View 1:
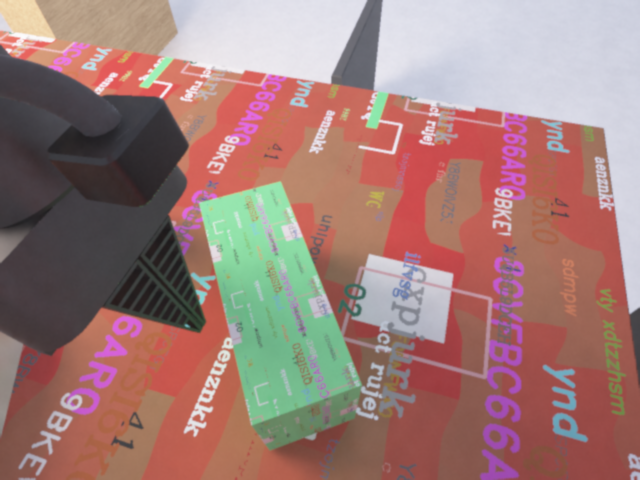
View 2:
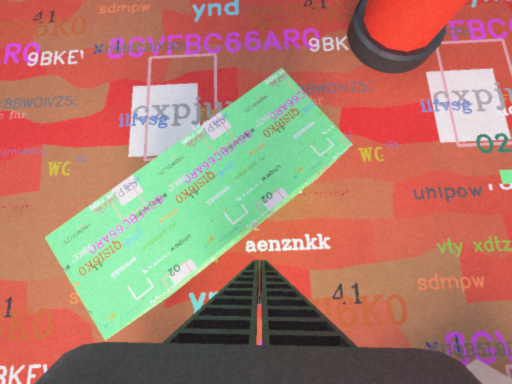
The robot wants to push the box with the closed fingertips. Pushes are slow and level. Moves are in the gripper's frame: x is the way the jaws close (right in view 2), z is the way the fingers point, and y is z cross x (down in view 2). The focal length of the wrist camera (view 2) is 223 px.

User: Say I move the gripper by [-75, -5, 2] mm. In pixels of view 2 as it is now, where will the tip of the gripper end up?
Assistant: [153, 256]

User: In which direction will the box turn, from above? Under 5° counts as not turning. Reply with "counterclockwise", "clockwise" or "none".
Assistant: clockwise
